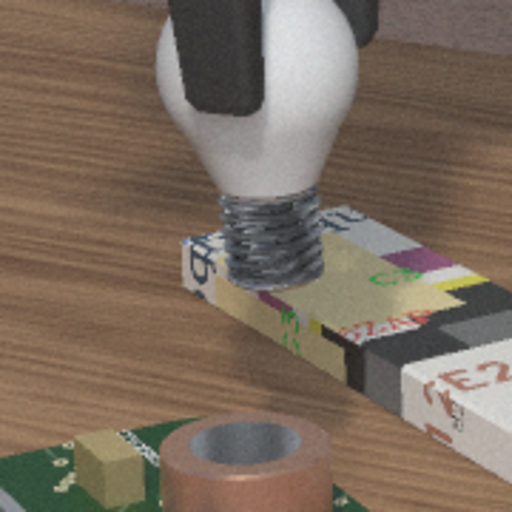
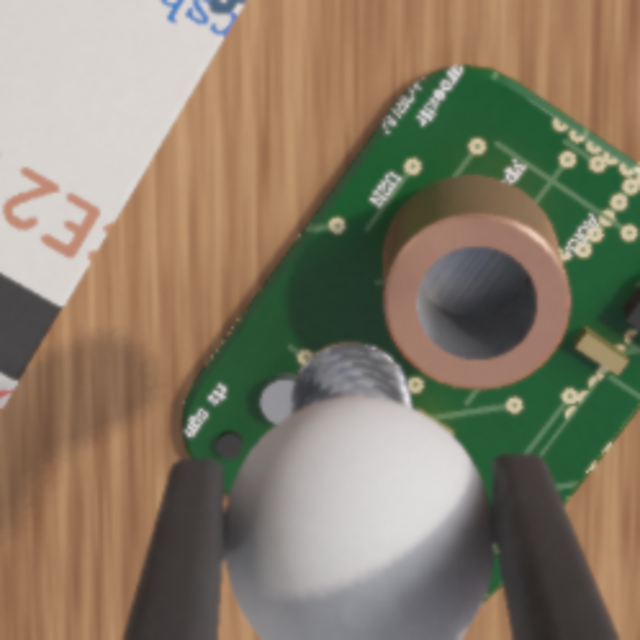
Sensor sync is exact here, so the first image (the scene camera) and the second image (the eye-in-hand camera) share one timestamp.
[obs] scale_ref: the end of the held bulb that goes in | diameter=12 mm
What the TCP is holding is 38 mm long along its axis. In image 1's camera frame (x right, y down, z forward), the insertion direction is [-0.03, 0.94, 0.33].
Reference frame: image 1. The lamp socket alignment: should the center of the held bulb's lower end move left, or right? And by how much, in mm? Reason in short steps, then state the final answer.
Leading end at [275, 275], lamp socket at [245, 443]
Gap along the axis ≈ 16.0 mm
Pushed straight in, it lands at [280, 399]
Its miss has a component of 36.1 px right
Scale that way ≈ 8.52 px/mm
Offset = 36.1 / 8.52 = 4.2 mm
Answer: Left, 4.2 mm
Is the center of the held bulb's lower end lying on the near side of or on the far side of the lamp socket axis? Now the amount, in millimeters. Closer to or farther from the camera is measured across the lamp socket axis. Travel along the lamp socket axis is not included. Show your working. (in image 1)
Image 1: leading end at [275, 275], lamp socket at [245, 443]
Image 2: leading end at [350, 395], lamp socket at [477, 303]
Let g be the gap along the axis, d the offset away from image 1's camera, and s the offset to the right in image 1
s ≈ 4.2 mm
In image 1 it looks 19.9 mm out along the axis: 0.92 g + 0.39 d = 19.9
In image 2 it looks -13.8 mm across the axis (right is positive): -0.92 d - 0.39 s = -13.8
Solving: g = 16.0 mm, d = 13.2 mm
Answer: Far side, 13.2 mm
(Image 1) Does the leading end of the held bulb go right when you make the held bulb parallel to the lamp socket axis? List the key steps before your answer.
Leading end at [275, 275]
20 mm back along its center line: [262, 116]
If it were straight, that would be at [270, 115]
The difference has a component of 8.0 px left
At about 8.64 px/mm, that's 8.0 / 8.64 = 0.9 mm
Its tail end leans asin(0.9 / 20) = 3° that way, so its leading end points right
Answer: No
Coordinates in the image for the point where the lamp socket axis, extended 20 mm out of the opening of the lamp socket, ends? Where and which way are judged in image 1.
[239, 283]
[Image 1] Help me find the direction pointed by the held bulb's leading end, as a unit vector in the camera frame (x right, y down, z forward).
[0.02, 0.94, 0.35]
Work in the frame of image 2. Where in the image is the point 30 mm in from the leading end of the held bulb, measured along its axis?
[360, 561]
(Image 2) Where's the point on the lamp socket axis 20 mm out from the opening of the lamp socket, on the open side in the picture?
[488, 384]
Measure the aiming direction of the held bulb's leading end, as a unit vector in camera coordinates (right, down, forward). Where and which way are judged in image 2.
[0.02, -0.20, 0.98]
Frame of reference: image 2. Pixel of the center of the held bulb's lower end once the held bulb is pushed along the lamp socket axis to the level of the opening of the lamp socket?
[351, 330]
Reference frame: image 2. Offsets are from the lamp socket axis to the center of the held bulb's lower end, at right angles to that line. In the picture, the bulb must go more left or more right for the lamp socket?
More right
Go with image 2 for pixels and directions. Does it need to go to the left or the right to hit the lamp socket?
right
